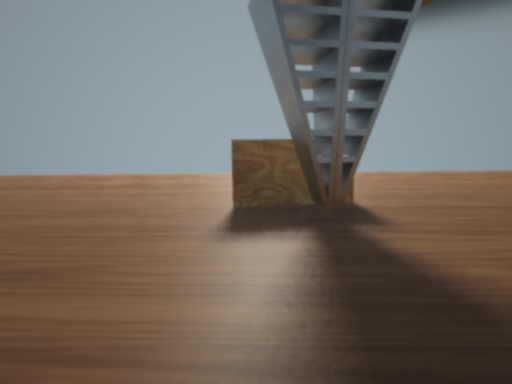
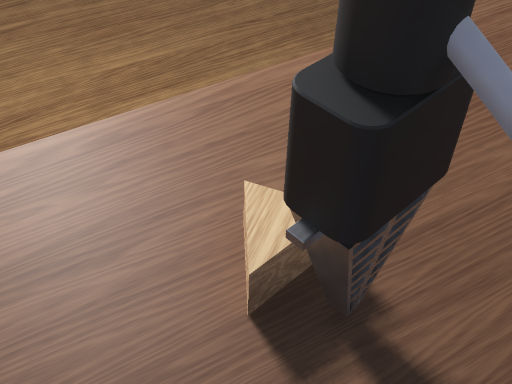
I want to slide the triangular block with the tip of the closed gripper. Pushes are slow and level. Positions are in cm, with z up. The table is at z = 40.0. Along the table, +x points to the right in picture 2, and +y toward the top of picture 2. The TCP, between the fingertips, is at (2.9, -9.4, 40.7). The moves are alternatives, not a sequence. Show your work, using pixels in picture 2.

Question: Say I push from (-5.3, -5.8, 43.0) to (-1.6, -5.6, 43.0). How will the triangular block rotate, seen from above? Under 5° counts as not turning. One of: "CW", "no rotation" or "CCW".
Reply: Center of mass: (276, 240)
Path: (202, 229) to (264, 228)
The line of the push goes through the center of mass.
That leaves almost no lever to turn it.
Answer: no rotation

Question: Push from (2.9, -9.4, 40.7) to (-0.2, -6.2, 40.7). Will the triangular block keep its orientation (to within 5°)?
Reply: Center of mass: (276, 240)
Path: (342, 304) to (286, 260)
Looking along the push, its line passes 0.1 cm right of the center of mass.
That leaves almost no lever to turn it.
Answer: Yes
